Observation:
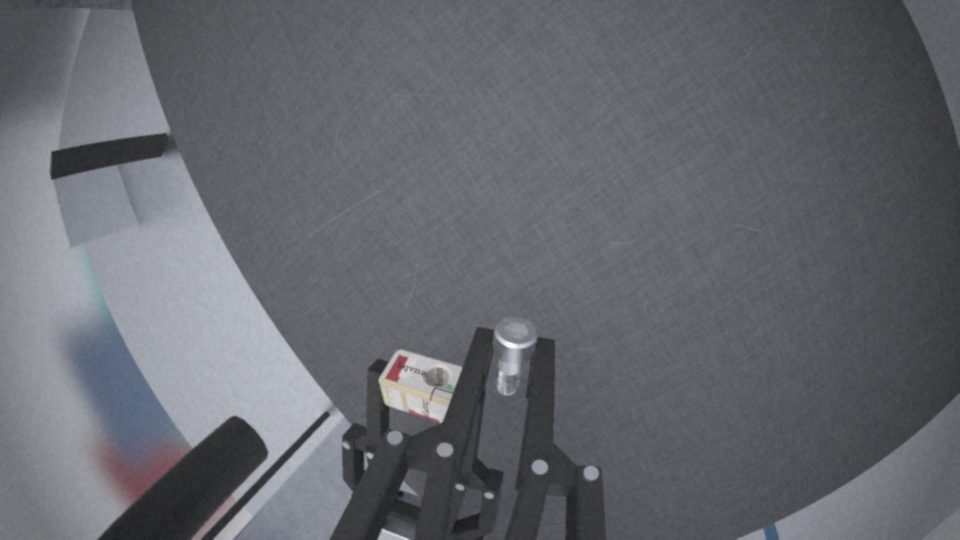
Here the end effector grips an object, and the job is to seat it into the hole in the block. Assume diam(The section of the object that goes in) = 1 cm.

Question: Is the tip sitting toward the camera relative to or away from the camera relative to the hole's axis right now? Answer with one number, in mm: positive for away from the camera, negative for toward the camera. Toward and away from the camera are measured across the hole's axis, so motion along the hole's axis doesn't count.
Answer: -5
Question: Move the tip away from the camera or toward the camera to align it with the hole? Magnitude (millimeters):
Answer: Away, 5 mm
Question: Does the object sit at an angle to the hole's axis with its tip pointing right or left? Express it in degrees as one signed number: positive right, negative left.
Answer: 0
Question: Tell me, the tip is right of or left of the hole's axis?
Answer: Right
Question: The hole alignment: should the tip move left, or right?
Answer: Left
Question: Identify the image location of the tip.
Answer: (506, 386)
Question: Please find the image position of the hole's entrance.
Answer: (437, 375)
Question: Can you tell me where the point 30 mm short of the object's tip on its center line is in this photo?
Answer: (515, 337)
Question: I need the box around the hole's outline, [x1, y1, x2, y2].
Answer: [425, 365, 449, 385]
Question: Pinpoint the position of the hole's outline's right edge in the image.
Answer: (449, 376)
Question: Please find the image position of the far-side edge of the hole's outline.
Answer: (438, 365)
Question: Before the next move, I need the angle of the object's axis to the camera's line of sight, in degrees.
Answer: 36 degrees
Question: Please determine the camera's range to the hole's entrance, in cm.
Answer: 16.2 cm
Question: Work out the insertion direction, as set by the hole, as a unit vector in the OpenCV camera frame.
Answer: [-0.05, 0.81, 0.59]
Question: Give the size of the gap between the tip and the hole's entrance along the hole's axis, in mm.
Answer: 2 mm
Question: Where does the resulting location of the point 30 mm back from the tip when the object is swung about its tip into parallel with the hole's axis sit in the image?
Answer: (515, 337)
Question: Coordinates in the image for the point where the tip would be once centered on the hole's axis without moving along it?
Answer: (437, 373)
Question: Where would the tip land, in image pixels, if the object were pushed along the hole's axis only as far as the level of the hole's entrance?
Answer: (506, 388)
